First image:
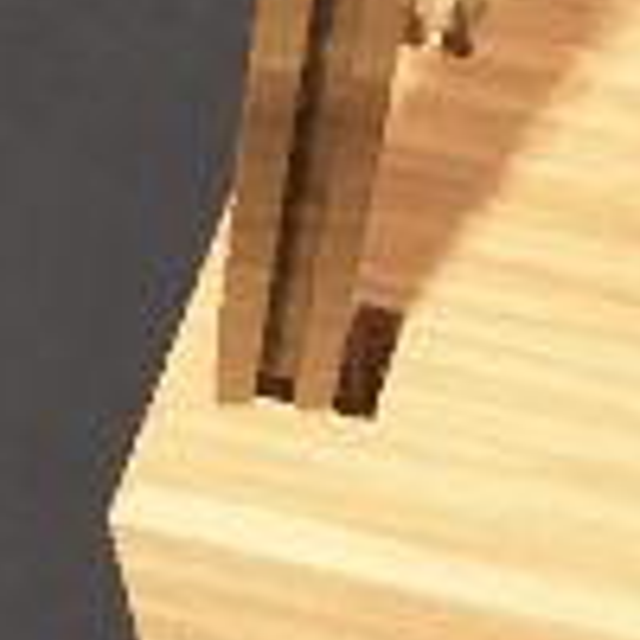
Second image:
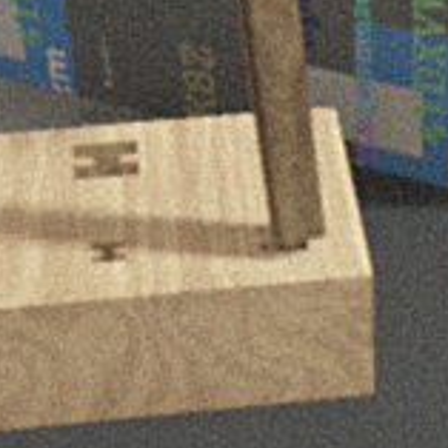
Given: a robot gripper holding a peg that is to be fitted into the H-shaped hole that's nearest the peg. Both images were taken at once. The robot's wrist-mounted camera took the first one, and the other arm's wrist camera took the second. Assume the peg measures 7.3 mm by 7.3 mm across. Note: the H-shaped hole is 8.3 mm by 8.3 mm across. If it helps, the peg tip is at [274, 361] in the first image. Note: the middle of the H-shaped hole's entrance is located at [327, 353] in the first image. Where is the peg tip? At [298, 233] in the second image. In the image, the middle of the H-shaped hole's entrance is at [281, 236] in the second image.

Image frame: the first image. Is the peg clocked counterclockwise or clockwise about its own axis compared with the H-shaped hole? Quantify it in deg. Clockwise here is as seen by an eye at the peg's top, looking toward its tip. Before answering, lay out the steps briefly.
Across its tip, its midline runs from [216, 357] to [332, 365]
Matched to the H-shaped hole, that would run from [218, 344] to [329, 377]
So it's rolled about 15° counterclockwise
Final answer: 15° counterclockwise
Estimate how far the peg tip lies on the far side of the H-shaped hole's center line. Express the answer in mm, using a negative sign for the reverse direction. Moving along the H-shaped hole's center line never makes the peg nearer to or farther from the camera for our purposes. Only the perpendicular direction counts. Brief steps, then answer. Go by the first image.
The first image: tip at [274, 361], H-shaped hole at [327, 353]
The second image: tip at [298, 233], H-shaped hole at [281, 236]
Let g be the gap along the axis, d the offset away from the first image's camera, and s the offset to the right in the first image
s ≈ -3.4 mm
In the first image it looks -0.1 mm out along the axis: 0.53 g + 0.85 d + 0.02 s = -0.1
In the second image it looks 0.3 mm out along the axis: 0.82 g - 0.25 d + 0.51 s = 0.3
Solving: g = 2.1 mm, d = -1.3 mm
Final answer: -1.3
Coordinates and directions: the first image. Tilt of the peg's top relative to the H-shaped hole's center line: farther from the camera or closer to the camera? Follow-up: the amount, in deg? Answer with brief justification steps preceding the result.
If it were straight, the peg would be seen about 32° from end-on
It's seen about 33° from end-on
Its top leans 33 - 32 = 1° farther from the camera, so its tip points closer to the camera
Final answer: 1° farther
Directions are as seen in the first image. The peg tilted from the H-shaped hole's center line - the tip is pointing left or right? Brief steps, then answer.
Tip at [274, 361]
30 mm back along its center line: [321, 58]
If it were straight, that would be at [234, 67]
The difference has a component of 87.2 px right
At about 18.36 px/mm, that's 87.2 / 18.36 = 4.7 mm
Its top leans asin(4.7 / 30) = 9° that way, so its tip points left
Final answer: Left
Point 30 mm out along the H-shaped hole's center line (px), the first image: [297, 63]
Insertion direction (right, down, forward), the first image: [0.02, 0.66, 0.75]
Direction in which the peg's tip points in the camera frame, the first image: [-0.14, 0.67, 0.73]
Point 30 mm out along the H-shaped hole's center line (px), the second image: [272, 76]
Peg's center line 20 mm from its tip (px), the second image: [282, 121]
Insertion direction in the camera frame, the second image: [0.02, 0.79, 0.62]
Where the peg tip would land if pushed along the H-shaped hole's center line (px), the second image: [298, 244]
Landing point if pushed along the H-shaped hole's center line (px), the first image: [276, 378]
